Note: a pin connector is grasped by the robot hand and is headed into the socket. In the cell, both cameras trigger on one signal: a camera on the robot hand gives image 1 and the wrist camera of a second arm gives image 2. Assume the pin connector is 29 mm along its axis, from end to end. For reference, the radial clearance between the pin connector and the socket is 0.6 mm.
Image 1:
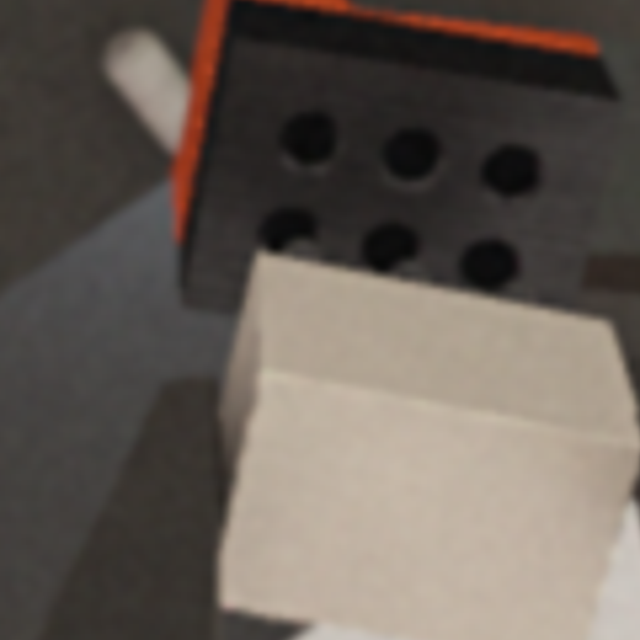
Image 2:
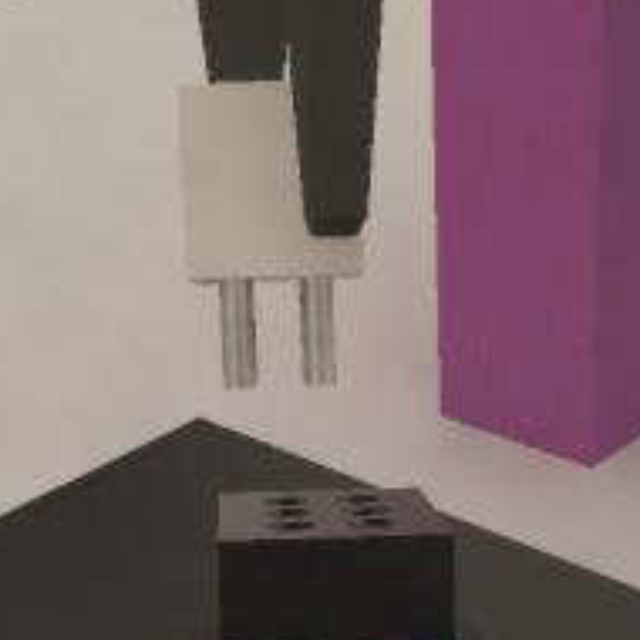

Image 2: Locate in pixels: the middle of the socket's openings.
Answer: (326, 511)
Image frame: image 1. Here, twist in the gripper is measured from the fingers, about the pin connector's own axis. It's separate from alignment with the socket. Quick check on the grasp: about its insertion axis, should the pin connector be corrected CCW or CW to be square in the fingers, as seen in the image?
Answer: CCW
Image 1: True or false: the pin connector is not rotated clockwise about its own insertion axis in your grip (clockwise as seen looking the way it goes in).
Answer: False
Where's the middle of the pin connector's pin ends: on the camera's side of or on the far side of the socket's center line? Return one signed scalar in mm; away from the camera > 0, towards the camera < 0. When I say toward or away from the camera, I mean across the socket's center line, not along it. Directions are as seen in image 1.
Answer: 3.7
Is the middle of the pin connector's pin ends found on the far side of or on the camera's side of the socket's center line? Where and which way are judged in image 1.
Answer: far side
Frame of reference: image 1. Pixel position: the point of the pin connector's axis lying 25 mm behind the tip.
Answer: (419, 494)
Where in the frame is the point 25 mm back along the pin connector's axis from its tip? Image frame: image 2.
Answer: (269, 138)
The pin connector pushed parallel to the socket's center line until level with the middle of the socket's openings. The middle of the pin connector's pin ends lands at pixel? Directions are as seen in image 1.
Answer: (379, 257)
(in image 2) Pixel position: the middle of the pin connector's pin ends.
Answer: (280, 382)
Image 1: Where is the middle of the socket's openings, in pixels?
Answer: (401, 206)
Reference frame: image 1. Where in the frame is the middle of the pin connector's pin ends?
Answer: (396, 329)
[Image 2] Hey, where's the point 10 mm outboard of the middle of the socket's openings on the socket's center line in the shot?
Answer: (324, 416)
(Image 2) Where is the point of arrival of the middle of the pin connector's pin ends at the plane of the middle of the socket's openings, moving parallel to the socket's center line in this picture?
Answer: (283, 511)
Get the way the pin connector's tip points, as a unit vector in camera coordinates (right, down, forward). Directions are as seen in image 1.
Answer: [-0.02, -0.34, 0.94]
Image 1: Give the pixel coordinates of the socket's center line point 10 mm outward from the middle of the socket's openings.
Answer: (415, 257)
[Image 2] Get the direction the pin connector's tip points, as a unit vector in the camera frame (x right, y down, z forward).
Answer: [0.04, 0.99, 0.11]
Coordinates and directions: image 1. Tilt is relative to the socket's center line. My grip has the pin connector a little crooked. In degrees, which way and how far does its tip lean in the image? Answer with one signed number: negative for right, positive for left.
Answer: -2°
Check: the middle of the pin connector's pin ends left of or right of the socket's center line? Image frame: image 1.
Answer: left
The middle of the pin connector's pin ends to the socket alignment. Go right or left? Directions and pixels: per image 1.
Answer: right
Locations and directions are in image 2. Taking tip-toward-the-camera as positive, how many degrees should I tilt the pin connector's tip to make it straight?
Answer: -2 degrees
